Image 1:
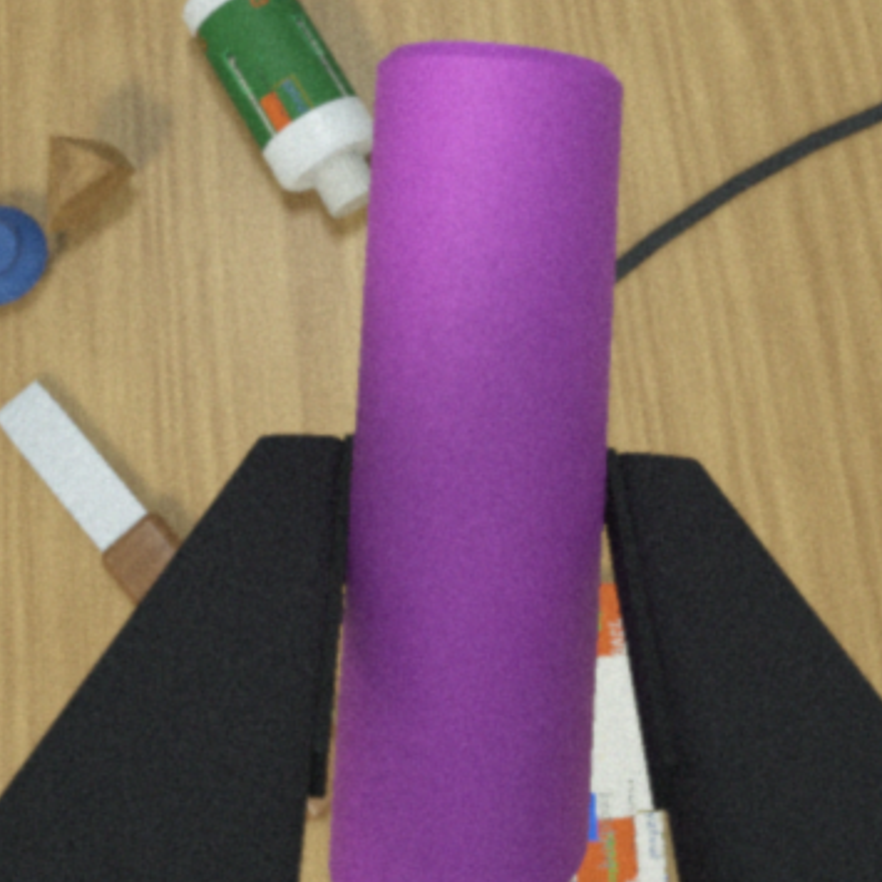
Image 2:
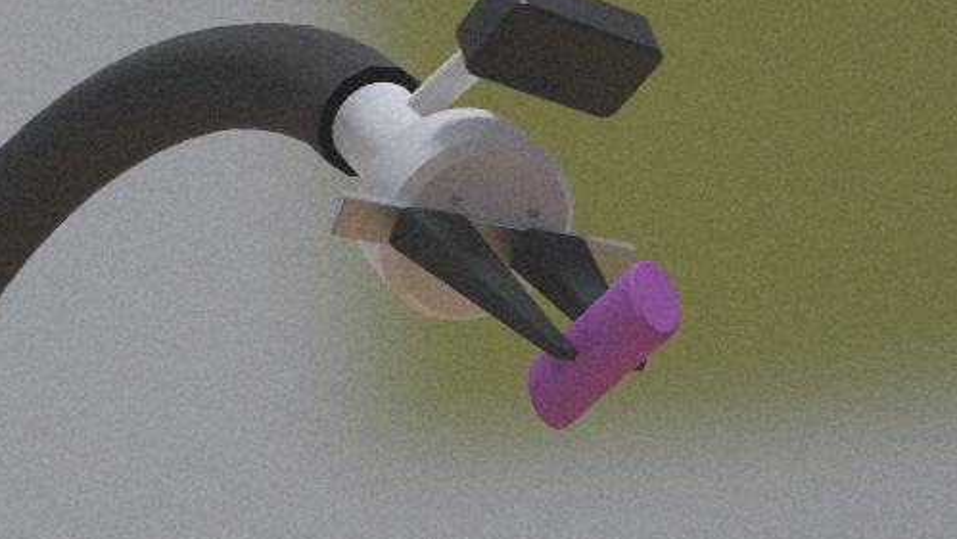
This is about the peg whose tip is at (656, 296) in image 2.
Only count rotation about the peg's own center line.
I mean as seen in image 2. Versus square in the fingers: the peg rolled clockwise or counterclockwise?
clockwise
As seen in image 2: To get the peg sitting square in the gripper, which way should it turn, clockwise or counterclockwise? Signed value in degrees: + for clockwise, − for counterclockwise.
-16
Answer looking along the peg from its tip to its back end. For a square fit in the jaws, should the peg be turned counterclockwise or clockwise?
counterclockwise
